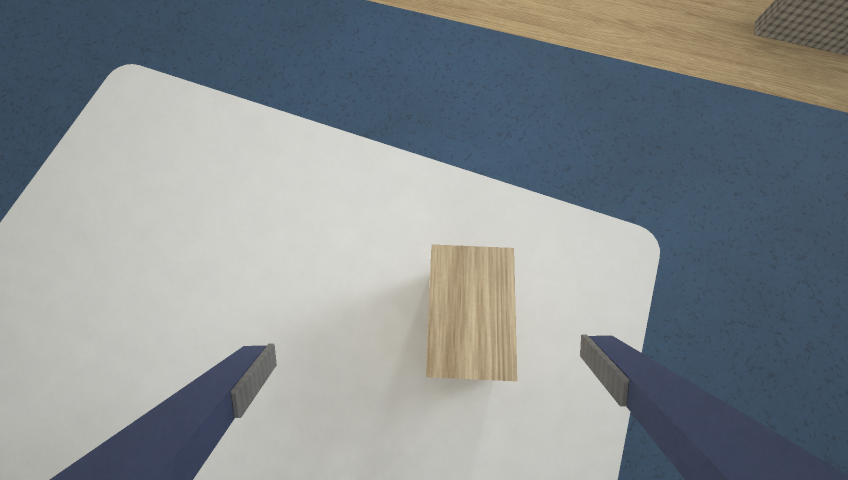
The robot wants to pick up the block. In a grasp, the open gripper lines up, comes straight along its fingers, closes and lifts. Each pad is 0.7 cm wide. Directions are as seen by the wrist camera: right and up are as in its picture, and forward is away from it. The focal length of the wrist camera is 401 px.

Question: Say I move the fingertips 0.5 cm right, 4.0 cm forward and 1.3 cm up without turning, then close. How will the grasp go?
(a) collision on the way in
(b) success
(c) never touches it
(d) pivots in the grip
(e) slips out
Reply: b

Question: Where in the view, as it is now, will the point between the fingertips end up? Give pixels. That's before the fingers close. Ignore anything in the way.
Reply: (438, 289)

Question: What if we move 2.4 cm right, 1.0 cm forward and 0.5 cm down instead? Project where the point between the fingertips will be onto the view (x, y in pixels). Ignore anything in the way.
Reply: (501, 357)

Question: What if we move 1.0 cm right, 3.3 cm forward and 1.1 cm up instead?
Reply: (453, 296)
